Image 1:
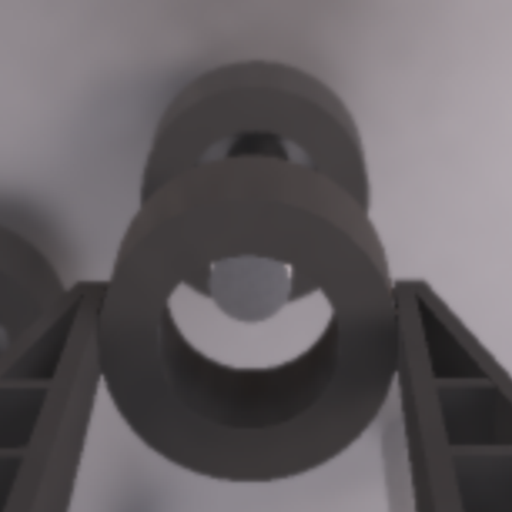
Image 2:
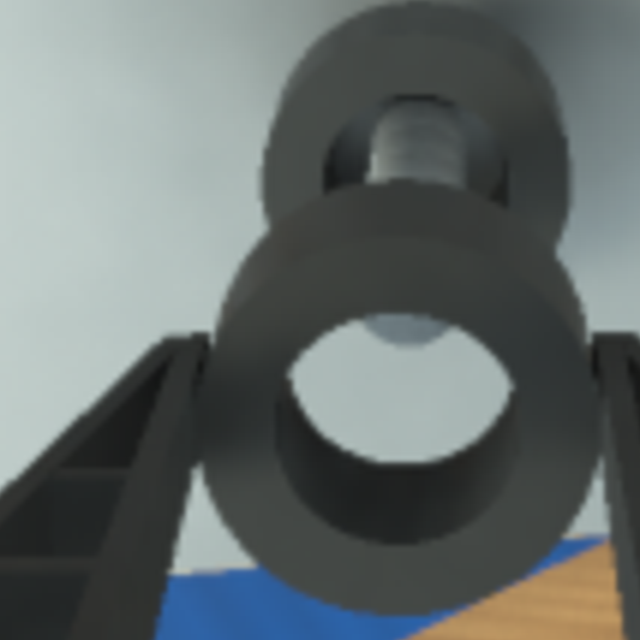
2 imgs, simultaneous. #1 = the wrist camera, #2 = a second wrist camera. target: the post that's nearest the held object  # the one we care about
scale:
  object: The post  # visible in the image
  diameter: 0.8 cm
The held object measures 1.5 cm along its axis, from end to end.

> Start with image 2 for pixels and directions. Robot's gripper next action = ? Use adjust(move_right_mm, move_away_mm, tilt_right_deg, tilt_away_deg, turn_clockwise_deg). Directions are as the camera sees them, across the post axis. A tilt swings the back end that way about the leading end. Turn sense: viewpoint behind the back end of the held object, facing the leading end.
adjust(0.1, -2.1, 0, 0, 0)
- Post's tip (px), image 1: (250, 284)
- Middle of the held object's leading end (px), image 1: (251, 289)
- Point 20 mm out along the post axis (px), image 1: (246, 354)
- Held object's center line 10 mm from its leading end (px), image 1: (249, 325)
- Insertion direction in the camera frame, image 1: [0.01, -0.30, 0.95]
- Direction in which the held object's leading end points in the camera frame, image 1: [0.01, -0.30, 0.95]
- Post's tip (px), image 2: (408, 294)
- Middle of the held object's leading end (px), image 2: (402, 357)
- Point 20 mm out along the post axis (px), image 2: (402, 385)
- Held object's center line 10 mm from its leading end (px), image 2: (399, 405)
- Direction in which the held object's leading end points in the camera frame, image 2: [0.01, -0.30, 0.95]
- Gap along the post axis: 8.1 mm
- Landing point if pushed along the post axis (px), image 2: (404, 322)
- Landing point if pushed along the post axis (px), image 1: (253, 263)

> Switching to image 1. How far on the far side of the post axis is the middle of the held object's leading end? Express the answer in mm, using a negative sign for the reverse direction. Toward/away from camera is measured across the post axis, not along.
-2.1

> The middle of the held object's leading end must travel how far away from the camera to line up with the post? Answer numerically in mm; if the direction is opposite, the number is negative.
2.1
